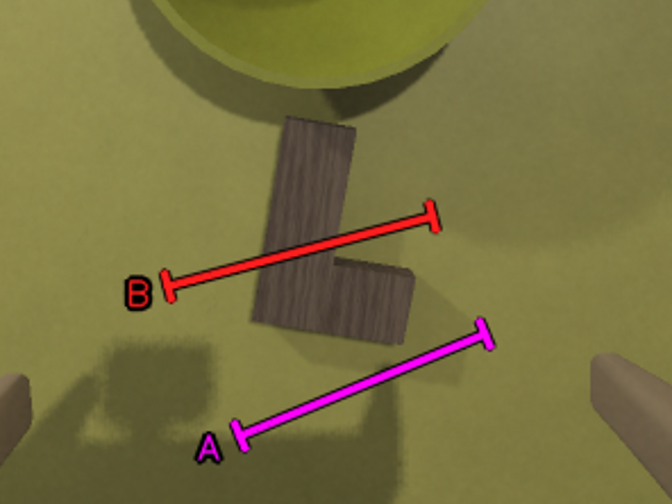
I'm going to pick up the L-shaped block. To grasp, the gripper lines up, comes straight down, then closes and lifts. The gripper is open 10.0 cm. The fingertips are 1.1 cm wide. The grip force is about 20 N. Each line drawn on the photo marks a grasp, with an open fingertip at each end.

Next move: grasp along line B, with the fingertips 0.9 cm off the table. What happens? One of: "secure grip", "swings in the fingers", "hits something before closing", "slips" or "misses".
secure grip
